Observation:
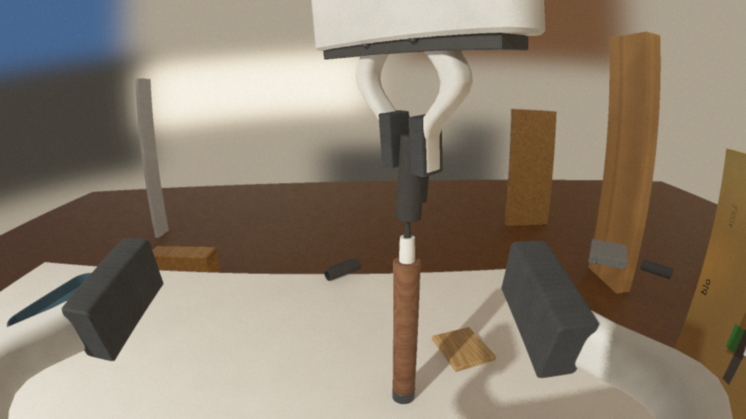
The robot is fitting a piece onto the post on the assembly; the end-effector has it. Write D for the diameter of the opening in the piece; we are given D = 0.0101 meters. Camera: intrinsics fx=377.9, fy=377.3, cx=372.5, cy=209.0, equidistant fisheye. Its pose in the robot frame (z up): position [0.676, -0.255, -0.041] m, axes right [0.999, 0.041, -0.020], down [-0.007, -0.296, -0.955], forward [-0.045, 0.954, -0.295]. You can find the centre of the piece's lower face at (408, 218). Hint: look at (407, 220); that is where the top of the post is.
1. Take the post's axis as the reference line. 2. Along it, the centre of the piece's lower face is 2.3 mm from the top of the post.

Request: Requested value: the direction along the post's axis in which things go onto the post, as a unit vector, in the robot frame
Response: [0.00, 0.00, -1.00]

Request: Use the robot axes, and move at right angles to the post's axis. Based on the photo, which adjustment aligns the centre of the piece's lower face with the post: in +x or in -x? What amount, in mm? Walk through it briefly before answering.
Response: Move right ≈ -0.3 mm, along [1.00, -0.05, 0.00]
Move away from the camera ≈ 2.3 mm, along [0.05, 1.00, 0.00]
x: -0.3 × 1.0 + 2.3 × 0.05 = -0.2 mm
Answer: 0.2 mm -x

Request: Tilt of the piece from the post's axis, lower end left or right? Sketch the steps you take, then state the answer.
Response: Lower end at (408, 218)
20 mm back along its center line: (411, 181)
If it were straight, that would be at (408, 181)
The difference has a component of 2.6 px right
At about 1.95 px/mm, that's 2.6 / 1.95 = 1.3 mm
Its tail end leans asin(1.3 / 20) = 4° that way, so its lower end points left
Answer: left

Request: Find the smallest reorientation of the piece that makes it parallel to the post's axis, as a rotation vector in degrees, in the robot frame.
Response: [0, -4, 0]

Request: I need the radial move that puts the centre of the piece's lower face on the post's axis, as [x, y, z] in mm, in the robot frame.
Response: [-0.2, 2.3, 0.0]

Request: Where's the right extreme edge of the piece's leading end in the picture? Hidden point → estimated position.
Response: (420, 219)

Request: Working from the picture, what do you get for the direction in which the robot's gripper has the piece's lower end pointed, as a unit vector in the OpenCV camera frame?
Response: [-0.05, 0.95, 0.30]

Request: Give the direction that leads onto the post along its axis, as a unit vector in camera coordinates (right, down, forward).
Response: [0.02, 0.96, 0.30]

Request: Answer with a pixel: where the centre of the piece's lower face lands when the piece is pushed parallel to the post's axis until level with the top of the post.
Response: (408, 222)

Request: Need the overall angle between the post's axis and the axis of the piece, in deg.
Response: 4
